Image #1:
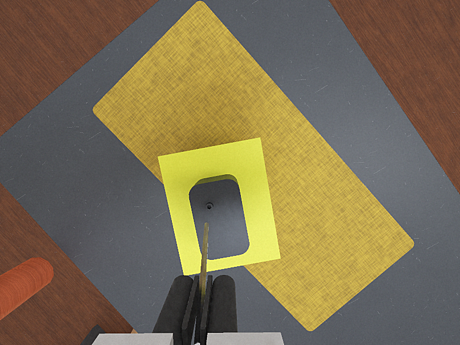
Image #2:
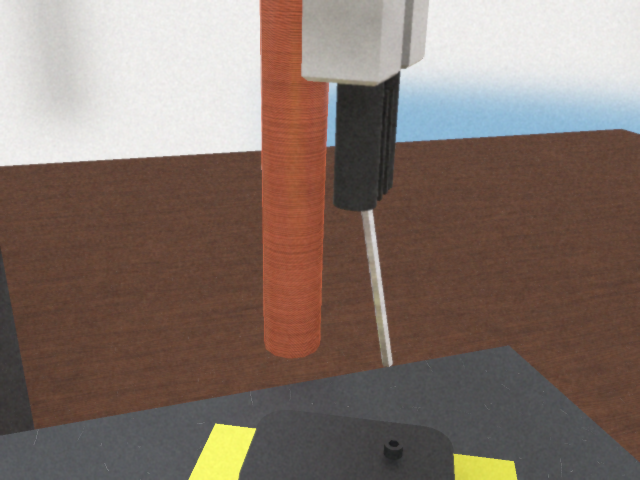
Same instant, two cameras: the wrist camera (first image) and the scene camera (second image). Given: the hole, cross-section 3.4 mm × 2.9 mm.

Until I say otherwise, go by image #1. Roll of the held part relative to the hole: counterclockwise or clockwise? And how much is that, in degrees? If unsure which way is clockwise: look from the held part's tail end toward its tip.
Unclear from this view: probably between 23 degrees clockwise and 9 degrees counterclockwise. I'd look again from closer, or from another side.
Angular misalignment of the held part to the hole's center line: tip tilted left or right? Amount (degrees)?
left, 6 degrees
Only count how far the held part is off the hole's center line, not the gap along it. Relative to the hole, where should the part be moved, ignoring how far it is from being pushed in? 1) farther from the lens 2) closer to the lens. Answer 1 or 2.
2
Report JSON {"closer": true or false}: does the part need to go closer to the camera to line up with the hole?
{"closer": true}
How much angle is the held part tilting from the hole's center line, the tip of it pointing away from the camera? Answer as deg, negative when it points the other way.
-8
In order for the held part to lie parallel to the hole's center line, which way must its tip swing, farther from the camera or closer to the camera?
farther
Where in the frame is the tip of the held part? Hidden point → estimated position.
x=206, y=224
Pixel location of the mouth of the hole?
x=209, y=207
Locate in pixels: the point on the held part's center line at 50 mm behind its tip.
x=202, y=283
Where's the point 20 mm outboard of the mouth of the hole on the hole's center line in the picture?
x=206, y=215
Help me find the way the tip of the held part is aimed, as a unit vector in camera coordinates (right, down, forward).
[-0.07, -0.27, 0.96]
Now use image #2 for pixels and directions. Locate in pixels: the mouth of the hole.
x=393, y=443
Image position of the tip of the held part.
x=387, y=364
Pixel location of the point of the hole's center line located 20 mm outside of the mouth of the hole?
x=398, y=388
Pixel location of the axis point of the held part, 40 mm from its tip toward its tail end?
x=370, y=236
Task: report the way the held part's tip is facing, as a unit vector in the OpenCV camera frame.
[0.15, 0.91, 0.38]
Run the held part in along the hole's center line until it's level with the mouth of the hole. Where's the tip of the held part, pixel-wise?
x=381, y=442
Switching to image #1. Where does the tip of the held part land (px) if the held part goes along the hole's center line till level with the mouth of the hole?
x=210, y=211
